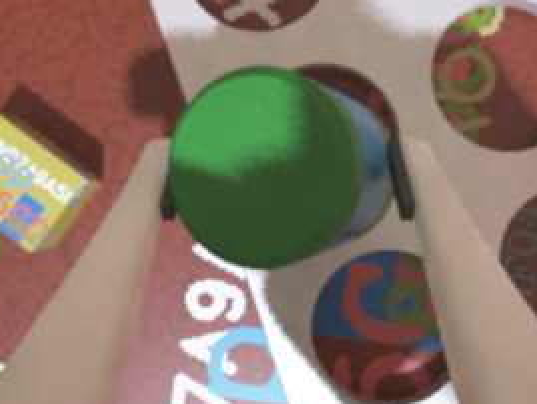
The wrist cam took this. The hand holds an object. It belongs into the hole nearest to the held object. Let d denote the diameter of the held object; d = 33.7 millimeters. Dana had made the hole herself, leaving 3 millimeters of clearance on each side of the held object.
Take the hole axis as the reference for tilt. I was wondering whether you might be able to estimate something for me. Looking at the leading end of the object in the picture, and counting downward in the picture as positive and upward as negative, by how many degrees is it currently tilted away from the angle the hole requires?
-1.6°

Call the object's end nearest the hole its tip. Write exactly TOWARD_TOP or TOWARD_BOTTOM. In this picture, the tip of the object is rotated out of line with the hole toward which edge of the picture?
TOWARD_TOP

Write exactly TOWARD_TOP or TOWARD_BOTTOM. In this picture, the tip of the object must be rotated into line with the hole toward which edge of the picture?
TOWARD_BOTTOM

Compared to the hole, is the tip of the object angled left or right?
Right.

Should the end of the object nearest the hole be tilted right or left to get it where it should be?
left

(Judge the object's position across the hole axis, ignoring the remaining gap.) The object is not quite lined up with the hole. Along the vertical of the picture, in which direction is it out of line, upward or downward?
Downward

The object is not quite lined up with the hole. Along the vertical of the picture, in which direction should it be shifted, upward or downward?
Upward
